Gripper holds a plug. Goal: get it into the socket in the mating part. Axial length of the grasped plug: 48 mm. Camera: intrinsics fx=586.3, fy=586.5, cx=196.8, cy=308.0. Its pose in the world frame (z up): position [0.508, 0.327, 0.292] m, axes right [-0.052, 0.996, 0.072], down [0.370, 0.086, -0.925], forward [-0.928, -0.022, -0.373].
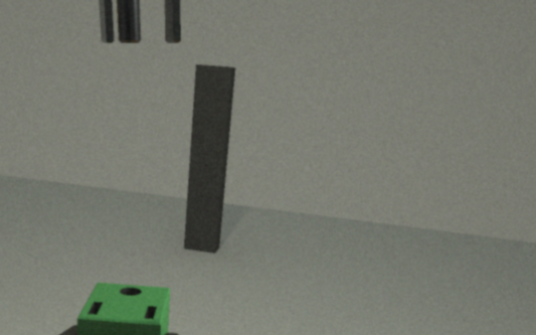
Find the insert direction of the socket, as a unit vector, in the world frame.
[-0.05, 0.01, -1.00]

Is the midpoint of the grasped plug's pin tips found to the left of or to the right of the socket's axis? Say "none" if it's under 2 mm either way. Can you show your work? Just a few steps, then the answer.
Tip at [135, 43], socket at [126, 301]
Gap along the axis ≈ 55.6 mm
Pushed straight in, it lands at [131, 298]
Its miss has a component of 5.1 px right
Scale that way ≈ 4.24 px/mm
Offset = 5.1 / 4.24 = 1.2 mm
Answer: none

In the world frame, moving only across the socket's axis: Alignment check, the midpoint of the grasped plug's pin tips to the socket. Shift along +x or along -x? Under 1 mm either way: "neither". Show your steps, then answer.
Move right ≈ -1.2 mm, along [-0.15, 0.99, 0.02]
Move to the far side ≈ -1.5 mm, along [-0.99, -0.16, 0.05]
x: -1.2 × -0.15 + -1.5 × -0.99 = 1.7 mm
Answer: +x

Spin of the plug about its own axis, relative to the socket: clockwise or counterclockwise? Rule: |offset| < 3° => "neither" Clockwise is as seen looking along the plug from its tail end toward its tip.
Counterclockwise

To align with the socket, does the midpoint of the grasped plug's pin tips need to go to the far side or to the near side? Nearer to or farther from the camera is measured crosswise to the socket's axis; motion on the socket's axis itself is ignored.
Near side

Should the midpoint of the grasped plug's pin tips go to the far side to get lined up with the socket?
No

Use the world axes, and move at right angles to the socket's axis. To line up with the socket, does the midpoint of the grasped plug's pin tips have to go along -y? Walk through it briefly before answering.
Move right ≈ -1.2 mm, along [-0.15, 0.99, 0.02]
Move to the far side ≈ -1.5 mm, along [-0.99, -0.16, 0.05]
y: -1.2 × 0.99 + -1.5 × -0.16 = -0.9 mm
Answer: Yes
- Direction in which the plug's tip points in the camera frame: [0.00, 0.91, 0.41]
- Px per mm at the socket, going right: 4.3
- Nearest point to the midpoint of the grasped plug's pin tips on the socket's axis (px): [129, 42]
